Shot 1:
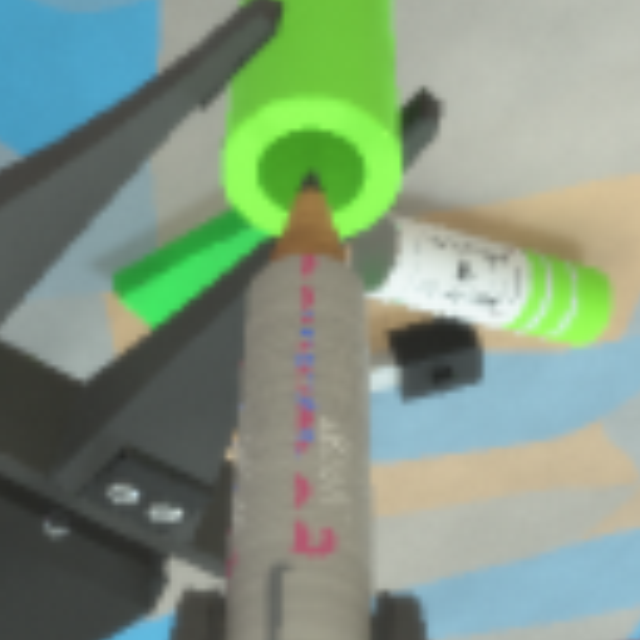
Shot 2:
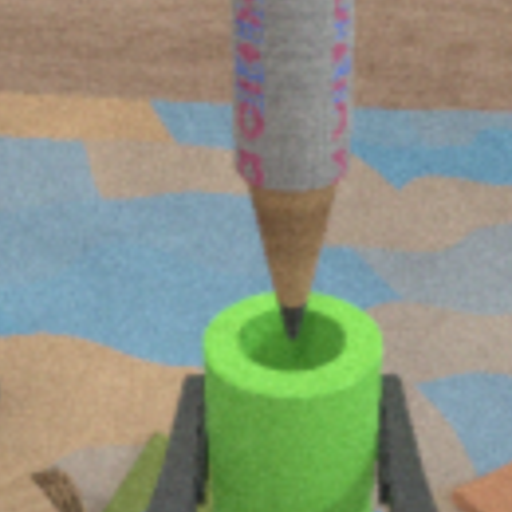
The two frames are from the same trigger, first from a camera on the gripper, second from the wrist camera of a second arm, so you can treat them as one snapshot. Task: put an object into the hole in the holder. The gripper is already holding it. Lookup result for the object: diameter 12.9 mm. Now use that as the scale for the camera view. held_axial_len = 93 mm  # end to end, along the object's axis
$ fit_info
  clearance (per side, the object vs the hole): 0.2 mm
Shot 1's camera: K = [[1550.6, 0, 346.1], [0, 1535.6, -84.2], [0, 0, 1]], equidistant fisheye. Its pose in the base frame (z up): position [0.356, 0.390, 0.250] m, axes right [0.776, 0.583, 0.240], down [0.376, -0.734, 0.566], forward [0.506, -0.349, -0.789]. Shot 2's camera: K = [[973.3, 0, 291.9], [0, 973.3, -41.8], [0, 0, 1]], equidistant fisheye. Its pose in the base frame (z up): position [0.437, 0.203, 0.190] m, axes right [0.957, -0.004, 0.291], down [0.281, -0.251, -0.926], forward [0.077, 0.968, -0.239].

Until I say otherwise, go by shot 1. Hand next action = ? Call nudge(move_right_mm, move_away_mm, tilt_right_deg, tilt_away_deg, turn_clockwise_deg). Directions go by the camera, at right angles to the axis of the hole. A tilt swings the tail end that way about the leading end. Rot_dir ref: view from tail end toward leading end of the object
nudge(0.0, 0.0, 0, 0, 0)
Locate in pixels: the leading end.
(311, 174)
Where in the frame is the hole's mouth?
(311, 173)
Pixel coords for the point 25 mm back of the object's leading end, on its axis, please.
(307, 305)
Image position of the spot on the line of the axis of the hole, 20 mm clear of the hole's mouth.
(308, 276)
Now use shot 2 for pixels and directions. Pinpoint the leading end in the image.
(292, 337)
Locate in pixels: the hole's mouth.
(292, 338)
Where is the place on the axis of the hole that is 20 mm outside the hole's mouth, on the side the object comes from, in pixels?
(292, 196)
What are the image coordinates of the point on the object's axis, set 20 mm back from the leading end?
(292, 195)
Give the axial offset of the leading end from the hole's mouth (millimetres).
0.2
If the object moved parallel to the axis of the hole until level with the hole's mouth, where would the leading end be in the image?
(292, 338)
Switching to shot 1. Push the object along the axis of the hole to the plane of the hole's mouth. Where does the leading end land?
(311, 173)
